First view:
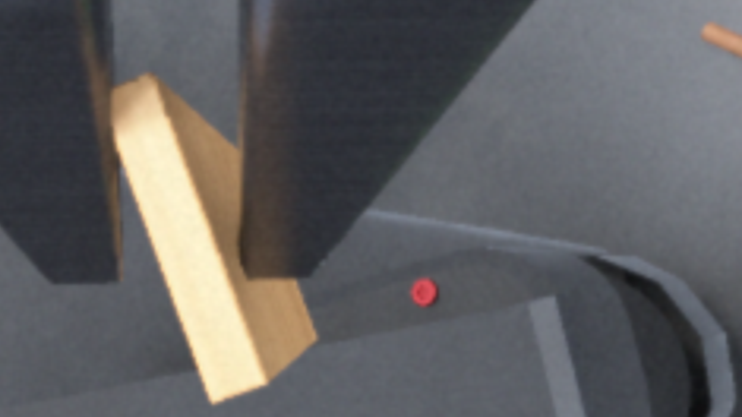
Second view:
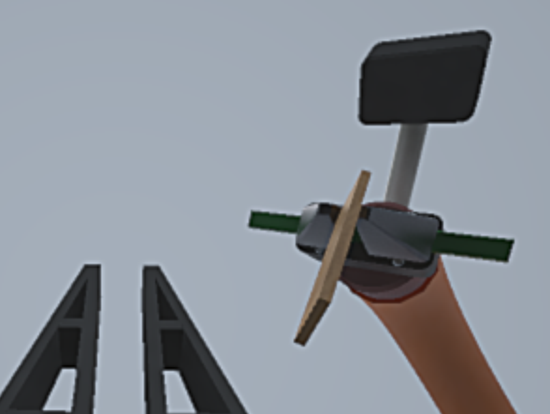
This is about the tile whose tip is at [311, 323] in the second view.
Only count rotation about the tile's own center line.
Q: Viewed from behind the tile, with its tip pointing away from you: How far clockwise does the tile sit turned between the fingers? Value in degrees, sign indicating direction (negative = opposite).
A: -19
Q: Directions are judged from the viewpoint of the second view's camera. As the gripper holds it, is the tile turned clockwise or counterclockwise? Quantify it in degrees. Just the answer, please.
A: 19° clockwise
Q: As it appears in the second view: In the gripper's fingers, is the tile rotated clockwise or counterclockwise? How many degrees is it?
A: 19° clockwise
